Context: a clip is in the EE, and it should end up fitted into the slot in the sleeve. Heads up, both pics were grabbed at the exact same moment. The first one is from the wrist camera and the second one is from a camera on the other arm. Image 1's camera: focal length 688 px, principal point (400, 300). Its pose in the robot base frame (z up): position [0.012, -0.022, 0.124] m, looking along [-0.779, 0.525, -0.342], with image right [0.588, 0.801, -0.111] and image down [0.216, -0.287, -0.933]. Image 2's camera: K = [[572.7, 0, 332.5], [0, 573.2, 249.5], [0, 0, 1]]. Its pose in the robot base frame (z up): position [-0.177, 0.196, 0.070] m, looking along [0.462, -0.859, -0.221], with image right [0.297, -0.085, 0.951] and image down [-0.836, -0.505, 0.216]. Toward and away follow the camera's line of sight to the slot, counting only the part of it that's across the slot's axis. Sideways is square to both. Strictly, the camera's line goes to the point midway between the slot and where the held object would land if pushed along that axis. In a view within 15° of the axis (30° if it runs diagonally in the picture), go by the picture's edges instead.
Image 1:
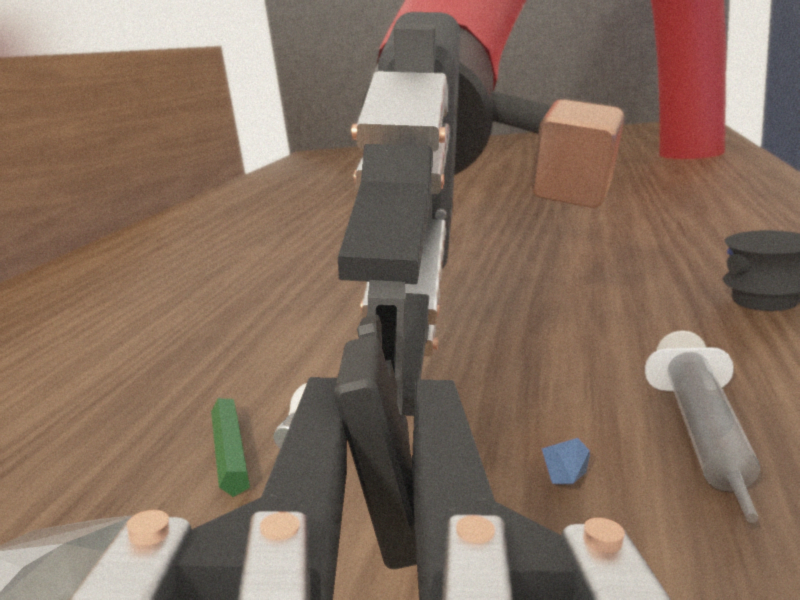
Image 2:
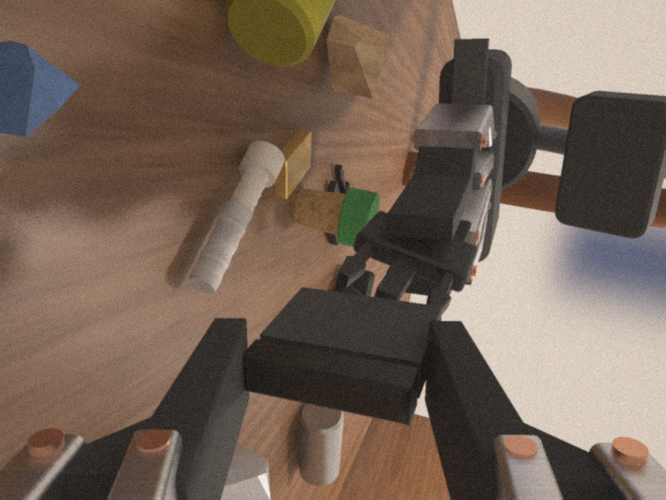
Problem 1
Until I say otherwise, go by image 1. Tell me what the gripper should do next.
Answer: Roll the clip 16° clockwise, as seen from its rear end. Move the clip 2.1 mm to the far side. Then guide it straight in.
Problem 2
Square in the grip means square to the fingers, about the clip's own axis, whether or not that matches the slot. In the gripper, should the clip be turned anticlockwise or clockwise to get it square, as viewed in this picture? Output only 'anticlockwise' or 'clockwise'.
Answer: clockwise
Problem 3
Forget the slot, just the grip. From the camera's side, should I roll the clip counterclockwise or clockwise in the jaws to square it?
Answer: clockwise
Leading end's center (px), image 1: (385, 373)
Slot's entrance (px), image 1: (384, 368)
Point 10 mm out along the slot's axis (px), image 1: (384, 385)
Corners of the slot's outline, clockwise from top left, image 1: (375, 304), (397, 305), (393, 429), (373, 429)
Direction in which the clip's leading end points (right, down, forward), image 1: [0.00, -0.28, 0.96]
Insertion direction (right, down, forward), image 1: [-0.01, -0.29, 0.96]
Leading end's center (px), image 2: (385, 298)
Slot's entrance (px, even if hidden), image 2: (369, 311)
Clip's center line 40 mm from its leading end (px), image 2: (419, 244)
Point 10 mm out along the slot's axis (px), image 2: (380, 294)
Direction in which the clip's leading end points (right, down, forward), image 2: [-0.36, 0.37, -0.86]
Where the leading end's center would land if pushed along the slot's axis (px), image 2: (377, 312)
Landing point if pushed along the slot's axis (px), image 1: (385, 361)
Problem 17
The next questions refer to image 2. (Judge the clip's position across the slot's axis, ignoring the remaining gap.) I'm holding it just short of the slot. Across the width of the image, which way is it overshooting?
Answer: To the right.
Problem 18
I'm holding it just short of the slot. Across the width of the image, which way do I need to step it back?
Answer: To the left.
